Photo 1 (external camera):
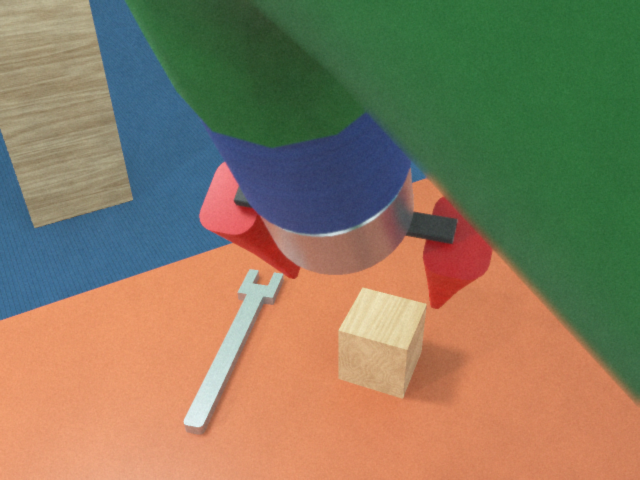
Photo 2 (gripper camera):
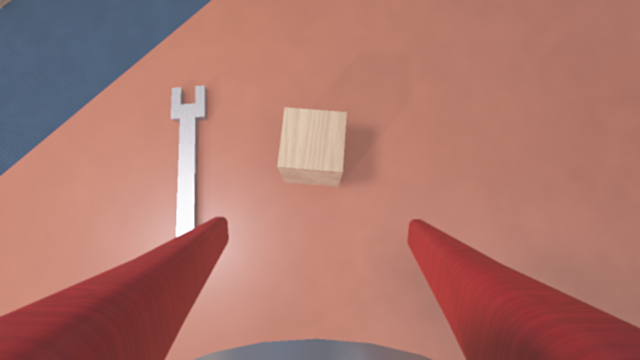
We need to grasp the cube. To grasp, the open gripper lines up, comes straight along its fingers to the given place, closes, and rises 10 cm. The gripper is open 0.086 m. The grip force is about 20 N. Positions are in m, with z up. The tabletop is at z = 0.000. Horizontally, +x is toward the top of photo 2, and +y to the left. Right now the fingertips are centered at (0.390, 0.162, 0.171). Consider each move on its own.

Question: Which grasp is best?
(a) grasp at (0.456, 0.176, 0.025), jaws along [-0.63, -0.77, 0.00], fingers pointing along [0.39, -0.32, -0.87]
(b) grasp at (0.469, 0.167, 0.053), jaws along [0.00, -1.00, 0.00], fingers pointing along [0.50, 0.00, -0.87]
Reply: (b)

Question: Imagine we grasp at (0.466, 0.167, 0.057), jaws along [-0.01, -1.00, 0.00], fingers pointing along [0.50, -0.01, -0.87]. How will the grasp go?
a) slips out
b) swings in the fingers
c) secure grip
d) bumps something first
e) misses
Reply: c

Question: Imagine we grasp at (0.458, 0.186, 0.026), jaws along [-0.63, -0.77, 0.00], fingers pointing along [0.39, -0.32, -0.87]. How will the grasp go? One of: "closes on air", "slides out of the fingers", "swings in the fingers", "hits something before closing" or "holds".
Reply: slides out of the fingers

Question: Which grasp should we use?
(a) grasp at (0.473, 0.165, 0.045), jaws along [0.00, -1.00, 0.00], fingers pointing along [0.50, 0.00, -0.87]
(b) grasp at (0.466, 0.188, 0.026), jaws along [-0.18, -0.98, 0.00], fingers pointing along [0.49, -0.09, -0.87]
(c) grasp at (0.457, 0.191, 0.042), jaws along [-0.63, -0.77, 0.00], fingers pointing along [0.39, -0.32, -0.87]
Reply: (a)

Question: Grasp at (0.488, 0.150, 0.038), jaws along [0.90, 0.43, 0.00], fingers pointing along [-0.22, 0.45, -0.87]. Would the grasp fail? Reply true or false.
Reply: true
